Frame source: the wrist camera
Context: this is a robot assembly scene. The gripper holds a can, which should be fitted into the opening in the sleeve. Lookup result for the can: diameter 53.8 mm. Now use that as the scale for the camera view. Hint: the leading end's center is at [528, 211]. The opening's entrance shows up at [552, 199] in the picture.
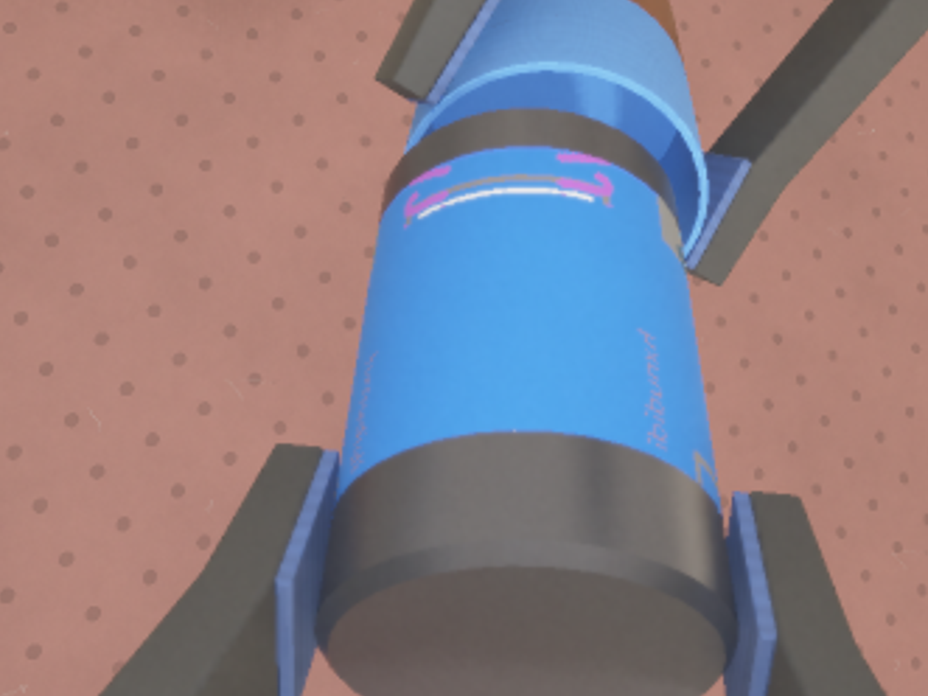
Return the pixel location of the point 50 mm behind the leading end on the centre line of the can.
[526, 460]

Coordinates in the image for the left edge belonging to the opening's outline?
[406, 193]

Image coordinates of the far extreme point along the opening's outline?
[546, 312]

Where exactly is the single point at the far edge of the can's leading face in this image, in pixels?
[524, 298]

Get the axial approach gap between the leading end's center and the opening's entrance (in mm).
4.6 mm

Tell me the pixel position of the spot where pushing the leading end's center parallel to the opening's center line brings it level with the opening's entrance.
[529, 196]

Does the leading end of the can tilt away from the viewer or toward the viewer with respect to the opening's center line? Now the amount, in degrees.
Toward, 10.2°

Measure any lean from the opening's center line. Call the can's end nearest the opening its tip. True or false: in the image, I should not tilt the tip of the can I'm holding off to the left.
True

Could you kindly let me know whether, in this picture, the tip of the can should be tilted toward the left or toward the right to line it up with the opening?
The tip should be tilted toward the right.
